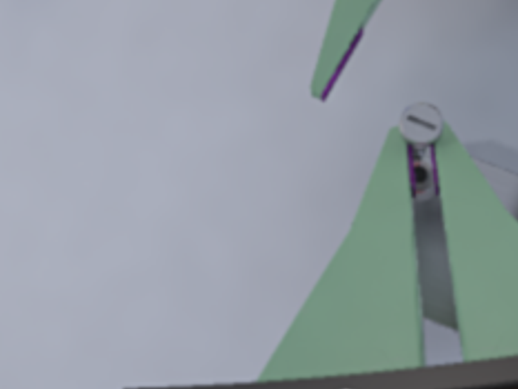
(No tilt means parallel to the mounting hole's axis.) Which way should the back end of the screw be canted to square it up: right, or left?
It should be canted left.

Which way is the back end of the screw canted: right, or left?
It's canted right.

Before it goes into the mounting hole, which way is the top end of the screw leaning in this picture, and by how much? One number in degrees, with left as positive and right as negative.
-4°

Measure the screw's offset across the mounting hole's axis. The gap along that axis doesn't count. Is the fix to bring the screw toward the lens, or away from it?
Toward the lens, 3.0 mm.

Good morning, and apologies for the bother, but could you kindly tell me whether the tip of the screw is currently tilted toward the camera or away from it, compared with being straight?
Away
